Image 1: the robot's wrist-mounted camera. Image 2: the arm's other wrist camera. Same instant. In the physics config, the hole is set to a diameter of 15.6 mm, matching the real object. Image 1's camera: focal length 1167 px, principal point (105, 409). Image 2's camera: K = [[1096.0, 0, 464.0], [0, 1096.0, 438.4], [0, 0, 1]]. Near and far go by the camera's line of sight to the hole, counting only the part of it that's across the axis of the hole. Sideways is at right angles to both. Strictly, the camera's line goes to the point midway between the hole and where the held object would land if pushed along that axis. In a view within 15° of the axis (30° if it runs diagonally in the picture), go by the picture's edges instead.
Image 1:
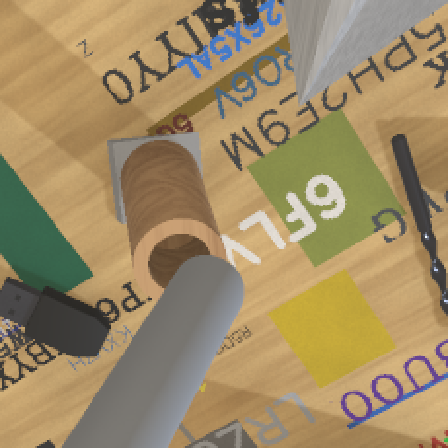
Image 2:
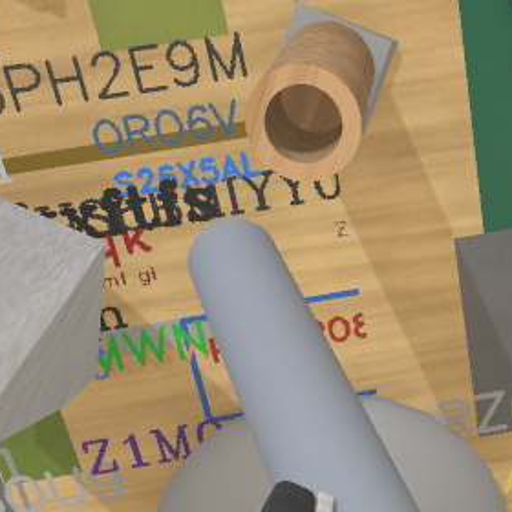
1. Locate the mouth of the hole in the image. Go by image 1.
(180, 263)
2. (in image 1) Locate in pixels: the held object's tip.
(209, 288)
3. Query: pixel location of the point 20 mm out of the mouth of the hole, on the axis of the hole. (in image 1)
(188, 297)
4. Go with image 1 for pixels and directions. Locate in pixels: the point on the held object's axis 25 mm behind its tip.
(175, 345)
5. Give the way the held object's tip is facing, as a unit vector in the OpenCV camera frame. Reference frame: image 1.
[0.32, -0.51, 0.80]
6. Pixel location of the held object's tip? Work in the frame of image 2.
(232, 260)
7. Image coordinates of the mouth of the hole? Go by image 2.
(303, 124)
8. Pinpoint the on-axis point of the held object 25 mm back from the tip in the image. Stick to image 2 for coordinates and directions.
(266, 332)
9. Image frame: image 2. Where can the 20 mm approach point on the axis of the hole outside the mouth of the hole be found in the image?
(292, 148)
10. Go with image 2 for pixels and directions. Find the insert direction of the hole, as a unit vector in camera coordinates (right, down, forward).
[-0.03, -0.47, 0.88]
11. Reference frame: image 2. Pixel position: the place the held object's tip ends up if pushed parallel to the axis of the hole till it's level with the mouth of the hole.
(268, 184)
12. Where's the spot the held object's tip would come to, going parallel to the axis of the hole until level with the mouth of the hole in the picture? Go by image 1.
(186, 207)
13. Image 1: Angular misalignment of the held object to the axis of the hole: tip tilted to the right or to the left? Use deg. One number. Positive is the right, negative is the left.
21
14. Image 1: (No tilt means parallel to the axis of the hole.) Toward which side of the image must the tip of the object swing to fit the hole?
Left
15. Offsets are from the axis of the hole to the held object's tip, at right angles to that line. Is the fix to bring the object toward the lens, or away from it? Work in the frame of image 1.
Away from the lens, 13.7 mm.
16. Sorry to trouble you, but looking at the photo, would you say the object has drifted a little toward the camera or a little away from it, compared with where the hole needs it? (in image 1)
toward
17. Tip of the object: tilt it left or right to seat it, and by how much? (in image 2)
Right by 21°
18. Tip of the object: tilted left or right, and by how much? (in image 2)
Left by 21°
